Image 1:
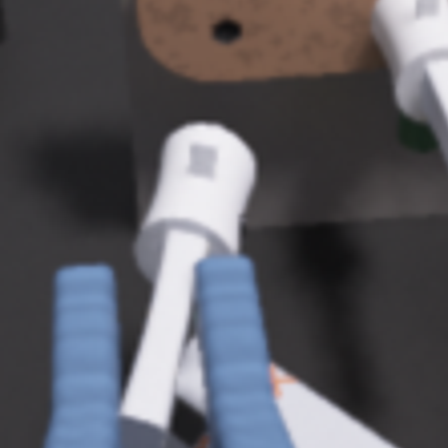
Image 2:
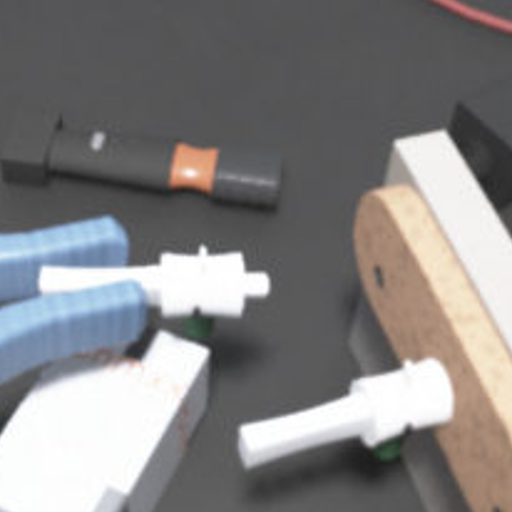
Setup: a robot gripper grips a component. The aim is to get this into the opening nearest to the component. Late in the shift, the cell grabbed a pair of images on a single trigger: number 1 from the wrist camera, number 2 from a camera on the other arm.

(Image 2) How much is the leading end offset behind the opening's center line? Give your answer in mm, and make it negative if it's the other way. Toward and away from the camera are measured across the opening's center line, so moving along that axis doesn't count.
1.7
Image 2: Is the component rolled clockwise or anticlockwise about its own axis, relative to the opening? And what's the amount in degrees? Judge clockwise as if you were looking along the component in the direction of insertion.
Unclear from this view: somewhere between 28° clockwise and 8° anticlockwise. A closer look or another angle would help.
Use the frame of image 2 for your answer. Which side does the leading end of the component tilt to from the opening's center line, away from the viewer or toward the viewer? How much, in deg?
9° toward
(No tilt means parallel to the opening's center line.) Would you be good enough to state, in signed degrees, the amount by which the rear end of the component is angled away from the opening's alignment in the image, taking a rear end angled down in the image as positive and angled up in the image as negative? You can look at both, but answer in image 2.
-14°
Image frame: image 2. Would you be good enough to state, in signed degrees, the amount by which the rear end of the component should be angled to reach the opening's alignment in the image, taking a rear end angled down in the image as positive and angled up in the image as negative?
+14°
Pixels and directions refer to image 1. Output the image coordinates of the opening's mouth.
(226, 31)
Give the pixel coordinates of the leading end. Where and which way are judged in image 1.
(215, 138)
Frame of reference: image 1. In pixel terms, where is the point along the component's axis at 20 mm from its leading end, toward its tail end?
(183, 267)
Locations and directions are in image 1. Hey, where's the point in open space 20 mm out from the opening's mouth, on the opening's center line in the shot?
(246, 133)
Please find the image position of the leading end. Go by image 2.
(266, 285)
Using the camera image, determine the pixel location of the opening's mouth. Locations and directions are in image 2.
(378, 277)
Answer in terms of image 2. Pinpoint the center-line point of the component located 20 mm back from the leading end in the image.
(157, 286)
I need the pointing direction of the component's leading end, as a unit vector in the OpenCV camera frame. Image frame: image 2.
[1.00, -0.01, 0.05]
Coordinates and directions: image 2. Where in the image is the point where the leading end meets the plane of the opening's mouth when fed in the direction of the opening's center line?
(371, 259)
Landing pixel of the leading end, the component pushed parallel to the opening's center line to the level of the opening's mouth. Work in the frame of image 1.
(198, 30)
